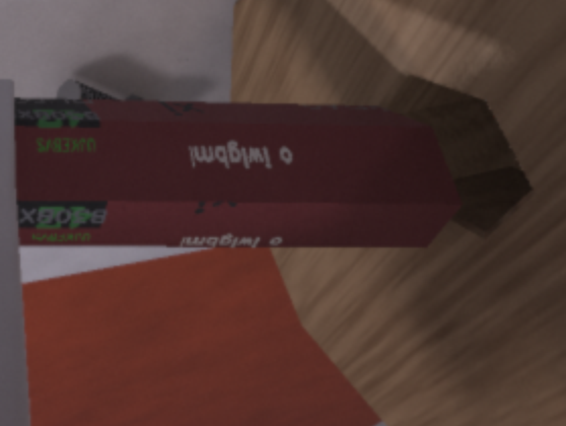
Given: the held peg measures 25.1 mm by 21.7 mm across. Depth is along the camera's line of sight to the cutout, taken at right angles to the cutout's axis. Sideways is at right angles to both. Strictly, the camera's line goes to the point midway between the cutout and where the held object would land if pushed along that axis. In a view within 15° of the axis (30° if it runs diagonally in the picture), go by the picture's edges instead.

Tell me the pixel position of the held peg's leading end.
[400, 172]

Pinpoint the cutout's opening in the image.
[441, 149]

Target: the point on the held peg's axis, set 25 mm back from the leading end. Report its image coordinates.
[274, 170]

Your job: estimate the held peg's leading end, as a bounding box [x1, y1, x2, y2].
[354, 108, 458, 243]

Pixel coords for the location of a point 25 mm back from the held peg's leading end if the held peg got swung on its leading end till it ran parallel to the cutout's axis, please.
[284, 199]

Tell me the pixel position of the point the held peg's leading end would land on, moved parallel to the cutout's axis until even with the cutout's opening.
[425, 166]

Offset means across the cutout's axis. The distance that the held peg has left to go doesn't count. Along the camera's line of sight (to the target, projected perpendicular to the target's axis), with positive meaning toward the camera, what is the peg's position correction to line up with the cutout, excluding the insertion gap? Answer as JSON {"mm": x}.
{"mm": 5.5}

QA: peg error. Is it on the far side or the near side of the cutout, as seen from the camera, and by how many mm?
Far side, 5.5 mm

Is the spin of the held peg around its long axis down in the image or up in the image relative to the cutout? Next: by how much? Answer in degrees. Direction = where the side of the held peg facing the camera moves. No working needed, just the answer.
up, 5 deg

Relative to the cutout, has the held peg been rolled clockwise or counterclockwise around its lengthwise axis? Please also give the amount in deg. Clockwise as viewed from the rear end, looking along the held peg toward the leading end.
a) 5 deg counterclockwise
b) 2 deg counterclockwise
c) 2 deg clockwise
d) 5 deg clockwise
a

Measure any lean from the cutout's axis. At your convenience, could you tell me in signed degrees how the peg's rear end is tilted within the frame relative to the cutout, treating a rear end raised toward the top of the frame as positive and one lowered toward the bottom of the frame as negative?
+11°

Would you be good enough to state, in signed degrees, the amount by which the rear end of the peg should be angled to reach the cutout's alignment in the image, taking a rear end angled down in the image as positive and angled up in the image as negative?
+11°

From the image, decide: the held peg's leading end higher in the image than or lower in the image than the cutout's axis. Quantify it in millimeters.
lower, 2.2 mm

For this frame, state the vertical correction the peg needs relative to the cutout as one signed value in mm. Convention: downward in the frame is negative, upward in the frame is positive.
+2.2 mm
